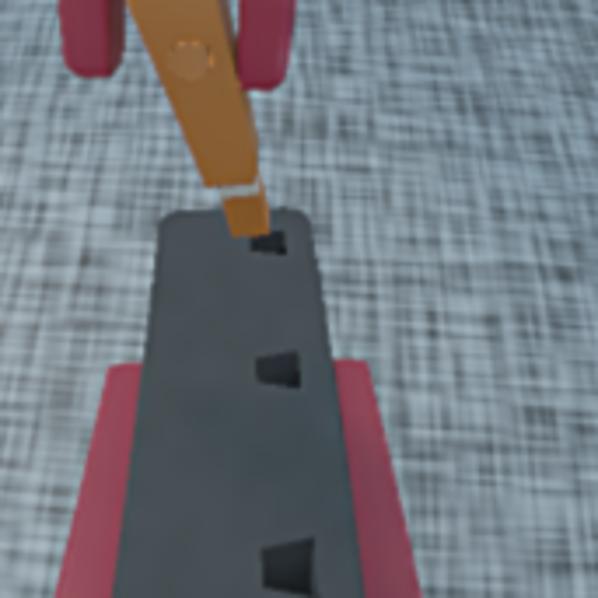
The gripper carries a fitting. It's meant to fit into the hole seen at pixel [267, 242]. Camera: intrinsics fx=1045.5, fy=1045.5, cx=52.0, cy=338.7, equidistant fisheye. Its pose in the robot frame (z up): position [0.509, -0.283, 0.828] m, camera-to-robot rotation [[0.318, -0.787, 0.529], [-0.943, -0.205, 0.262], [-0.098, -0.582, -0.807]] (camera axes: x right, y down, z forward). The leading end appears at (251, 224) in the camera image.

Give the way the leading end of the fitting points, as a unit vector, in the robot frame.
[-0.30, -0.36, -0.88]
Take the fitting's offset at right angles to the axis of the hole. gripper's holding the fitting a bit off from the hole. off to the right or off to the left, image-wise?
to the left
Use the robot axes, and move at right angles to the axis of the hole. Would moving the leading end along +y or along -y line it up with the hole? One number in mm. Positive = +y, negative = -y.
3
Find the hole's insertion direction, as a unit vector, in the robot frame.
[-0.36, -0.14, -0.92]
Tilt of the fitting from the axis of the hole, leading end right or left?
right
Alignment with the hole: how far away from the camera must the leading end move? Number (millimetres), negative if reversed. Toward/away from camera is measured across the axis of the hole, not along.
32
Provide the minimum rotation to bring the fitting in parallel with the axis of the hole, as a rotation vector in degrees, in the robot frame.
[12, 2, -5]
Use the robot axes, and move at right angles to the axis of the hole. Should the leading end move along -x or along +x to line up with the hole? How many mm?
+x, 30 mm
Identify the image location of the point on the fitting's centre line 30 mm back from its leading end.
(183, 2)
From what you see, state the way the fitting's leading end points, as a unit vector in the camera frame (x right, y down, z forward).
[0.33, 0.82, 0.46]
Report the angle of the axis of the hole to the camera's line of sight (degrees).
63°
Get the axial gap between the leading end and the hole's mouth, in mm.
19 mm
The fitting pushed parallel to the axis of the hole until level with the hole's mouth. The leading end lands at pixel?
(253, 349)
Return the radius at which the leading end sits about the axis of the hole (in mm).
32 mm
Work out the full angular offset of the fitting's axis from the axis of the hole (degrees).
14°
